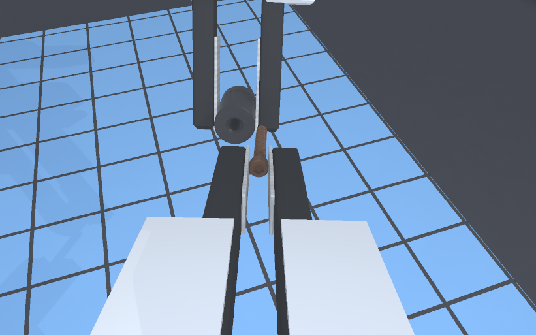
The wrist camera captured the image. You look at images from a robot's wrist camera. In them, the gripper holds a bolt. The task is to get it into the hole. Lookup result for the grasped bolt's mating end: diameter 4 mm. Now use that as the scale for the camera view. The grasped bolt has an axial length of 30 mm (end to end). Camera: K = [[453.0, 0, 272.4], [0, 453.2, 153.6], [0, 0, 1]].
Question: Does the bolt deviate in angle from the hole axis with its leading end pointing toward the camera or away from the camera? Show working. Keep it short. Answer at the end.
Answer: If it were straight, the bolt would be seen about 21° from end-on
It's seen about 24° from end-on
Its rear end leans 24 - 21 = 3° away from the camera, so its leading end points toward the camera
Final answer: toward

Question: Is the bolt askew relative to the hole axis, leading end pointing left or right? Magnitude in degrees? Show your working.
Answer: Leading end at (261, 130)
20 mm back along its center line: (259, 154)
If it were straight, that would be at (260, 151)
The difference has a component of 0.6 px left
At about 3.07 px/mm, that's 0.6 / 3.07 = 0.2 mm
Its rear end leans asin(0.2 / 20) = 1° that way, so its leading end points right
Final answer: 1 deg right

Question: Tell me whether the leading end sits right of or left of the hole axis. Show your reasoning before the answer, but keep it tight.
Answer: Leading end at (261, 130), hole at (234, 125)
Gap along the axis ≈ 1.9 mm
Pushed straight in, it lands at (261, 128)
Its miss has a component of 27.3 px right
Scale that way ≈ 2.71 px/mm
Offset = 27.3 / 2.71 = 10.1 mm
Final answer: right

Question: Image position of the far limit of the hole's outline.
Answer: (233, 131)

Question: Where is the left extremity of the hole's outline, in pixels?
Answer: (228, 124)

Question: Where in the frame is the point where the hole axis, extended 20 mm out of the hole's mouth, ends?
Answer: (230, 146)

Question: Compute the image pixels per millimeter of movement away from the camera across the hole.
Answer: 2.5

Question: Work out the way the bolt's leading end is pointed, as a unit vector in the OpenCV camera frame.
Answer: [0.01, -0.45, 0.89]
